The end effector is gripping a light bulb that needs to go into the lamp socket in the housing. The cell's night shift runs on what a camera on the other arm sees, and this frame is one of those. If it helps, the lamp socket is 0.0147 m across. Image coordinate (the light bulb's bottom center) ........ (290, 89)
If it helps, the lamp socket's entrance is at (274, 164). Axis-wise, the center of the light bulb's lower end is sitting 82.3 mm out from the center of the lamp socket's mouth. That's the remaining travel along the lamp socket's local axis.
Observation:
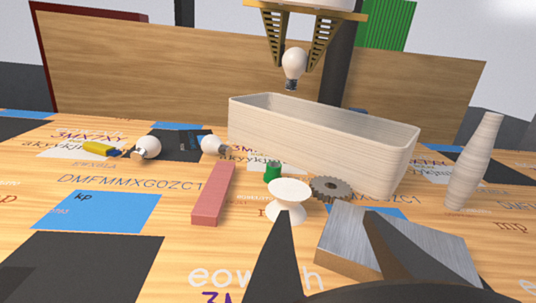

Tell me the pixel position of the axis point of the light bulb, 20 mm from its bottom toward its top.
(293, 71)
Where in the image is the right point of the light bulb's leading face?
(296, 90)
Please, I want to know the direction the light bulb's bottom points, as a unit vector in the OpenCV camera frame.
[-0.12, 0.87, 0.48]
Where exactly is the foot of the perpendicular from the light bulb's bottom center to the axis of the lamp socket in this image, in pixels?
(282, 93)
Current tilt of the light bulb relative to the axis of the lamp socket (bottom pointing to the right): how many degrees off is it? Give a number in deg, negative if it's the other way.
-1.4
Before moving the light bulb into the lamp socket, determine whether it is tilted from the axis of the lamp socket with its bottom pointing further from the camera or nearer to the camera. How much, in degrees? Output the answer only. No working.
5.3° further
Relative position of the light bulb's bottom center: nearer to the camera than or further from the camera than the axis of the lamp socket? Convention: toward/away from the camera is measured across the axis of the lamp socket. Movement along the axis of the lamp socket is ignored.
further
